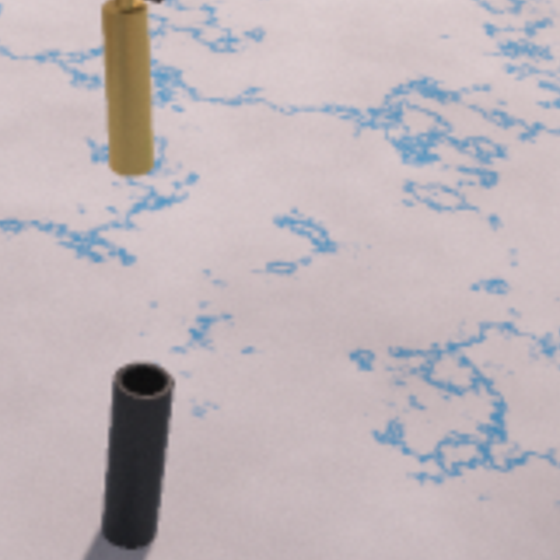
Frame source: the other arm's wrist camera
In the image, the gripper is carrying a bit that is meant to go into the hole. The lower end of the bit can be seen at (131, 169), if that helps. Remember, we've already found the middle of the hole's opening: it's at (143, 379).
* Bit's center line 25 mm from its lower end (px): (125, 31)
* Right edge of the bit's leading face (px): (149, 169)
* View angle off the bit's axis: 65°
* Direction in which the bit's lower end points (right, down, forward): [0.09, 0.83, 0.55]
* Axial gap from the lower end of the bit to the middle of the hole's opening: 43.3 mm
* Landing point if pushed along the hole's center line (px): (117, 367)
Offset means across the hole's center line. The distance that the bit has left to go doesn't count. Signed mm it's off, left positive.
5.1 mm
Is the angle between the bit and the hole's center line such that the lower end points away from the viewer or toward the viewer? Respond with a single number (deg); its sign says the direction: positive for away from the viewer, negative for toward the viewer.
-5
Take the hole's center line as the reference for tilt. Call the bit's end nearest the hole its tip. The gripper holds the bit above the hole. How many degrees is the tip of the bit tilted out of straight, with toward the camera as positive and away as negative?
+5°
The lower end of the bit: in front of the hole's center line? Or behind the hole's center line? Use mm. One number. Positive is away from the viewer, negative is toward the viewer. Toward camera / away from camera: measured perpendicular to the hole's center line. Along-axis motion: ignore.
2.9
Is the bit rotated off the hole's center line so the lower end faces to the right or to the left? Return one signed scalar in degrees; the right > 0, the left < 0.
6
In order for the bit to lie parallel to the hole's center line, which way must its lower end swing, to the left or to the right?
Left
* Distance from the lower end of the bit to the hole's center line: 5.9 mm
